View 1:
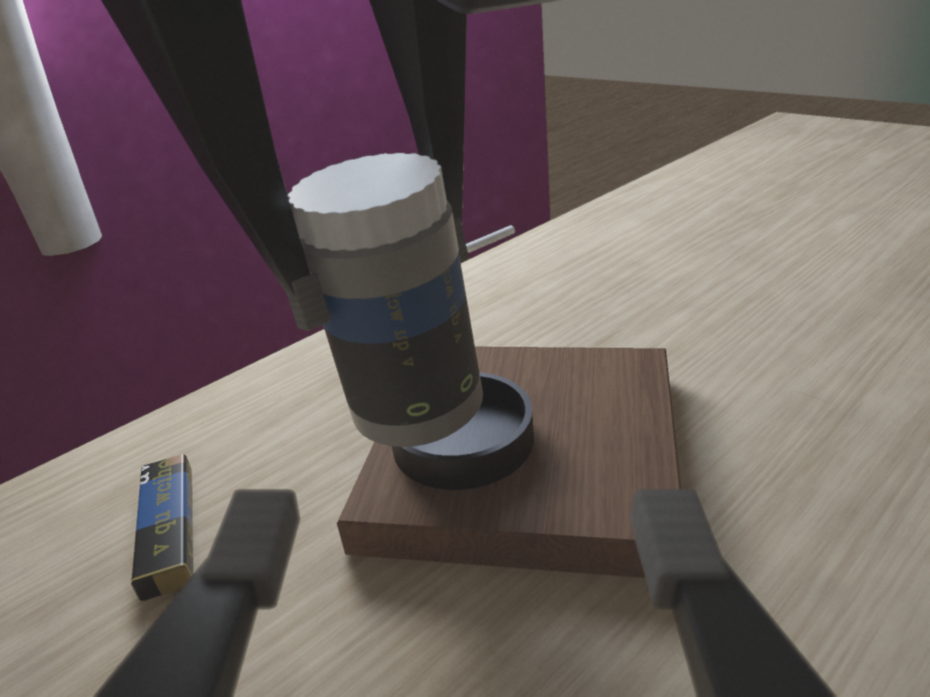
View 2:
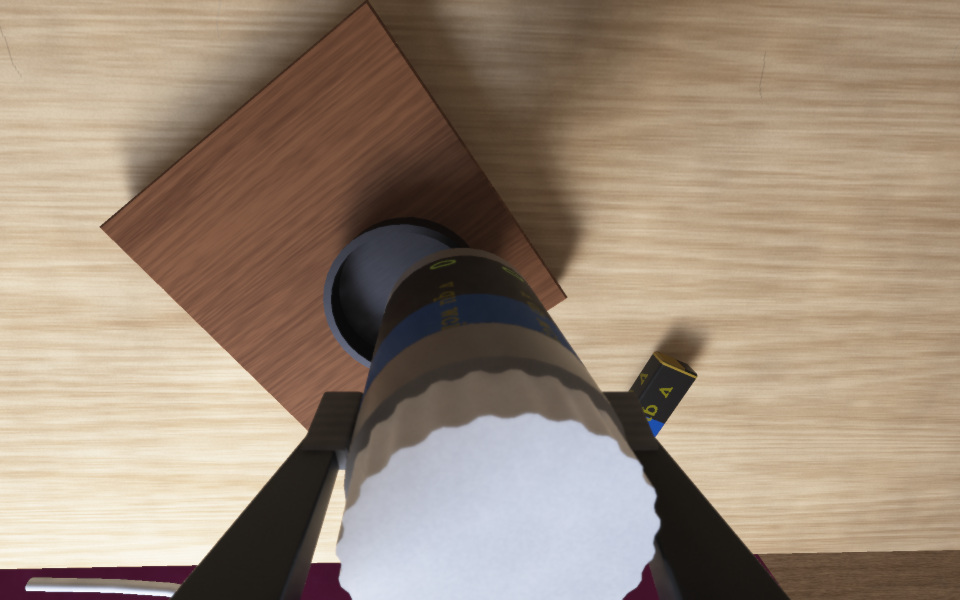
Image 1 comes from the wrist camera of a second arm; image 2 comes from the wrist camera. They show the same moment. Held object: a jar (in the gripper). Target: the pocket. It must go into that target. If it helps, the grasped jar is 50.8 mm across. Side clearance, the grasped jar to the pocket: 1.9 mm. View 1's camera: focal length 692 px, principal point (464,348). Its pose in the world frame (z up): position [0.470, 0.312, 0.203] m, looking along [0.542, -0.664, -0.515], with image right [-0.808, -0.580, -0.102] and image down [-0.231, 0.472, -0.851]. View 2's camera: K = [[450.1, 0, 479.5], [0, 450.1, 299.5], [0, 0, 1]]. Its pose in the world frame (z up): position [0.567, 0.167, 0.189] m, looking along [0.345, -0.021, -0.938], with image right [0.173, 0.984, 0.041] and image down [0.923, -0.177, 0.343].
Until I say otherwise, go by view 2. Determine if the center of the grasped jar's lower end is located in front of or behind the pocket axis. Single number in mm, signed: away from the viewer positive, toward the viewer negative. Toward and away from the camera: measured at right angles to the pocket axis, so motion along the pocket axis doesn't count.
-4
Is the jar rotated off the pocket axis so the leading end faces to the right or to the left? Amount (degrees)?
4° left
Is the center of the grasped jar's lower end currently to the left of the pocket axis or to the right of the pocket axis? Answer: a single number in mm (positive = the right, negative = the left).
20
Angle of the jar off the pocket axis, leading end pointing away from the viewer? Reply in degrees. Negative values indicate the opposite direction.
1
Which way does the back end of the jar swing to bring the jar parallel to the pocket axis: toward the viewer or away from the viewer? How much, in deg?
1° away
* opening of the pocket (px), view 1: (459,412)
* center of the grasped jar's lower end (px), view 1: (418,405)
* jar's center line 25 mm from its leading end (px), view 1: (405,352)
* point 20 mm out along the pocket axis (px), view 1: (454,371)
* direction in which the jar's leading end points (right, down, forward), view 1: [0.15, 0.82, 0.55]
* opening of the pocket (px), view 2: (406,305)
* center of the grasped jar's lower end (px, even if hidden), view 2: (461,320)
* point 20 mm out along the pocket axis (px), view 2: (399,327)
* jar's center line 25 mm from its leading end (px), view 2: (467,353)
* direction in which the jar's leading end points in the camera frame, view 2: [-0.11, -0.34, 0.93]
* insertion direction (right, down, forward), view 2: [-0.04, -0.34, 0.94]
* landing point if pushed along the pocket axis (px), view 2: (461,304)
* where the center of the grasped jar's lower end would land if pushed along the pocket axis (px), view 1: (423,436)
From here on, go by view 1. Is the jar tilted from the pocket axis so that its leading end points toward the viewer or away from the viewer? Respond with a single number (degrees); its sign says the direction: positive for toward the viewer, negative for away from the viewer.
-2
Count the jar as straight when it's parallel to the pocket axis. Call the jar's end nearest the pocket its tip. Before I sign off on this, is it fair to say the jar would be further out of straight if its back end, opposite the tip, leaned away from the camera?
No
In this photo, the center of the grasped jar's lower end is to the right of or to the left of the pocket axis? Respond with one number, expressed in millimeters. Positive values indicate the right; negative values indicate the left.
-16
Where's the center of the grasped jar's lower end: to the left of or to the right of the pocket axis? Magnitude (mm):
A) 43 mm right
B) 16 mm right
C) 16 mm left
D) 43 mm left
C
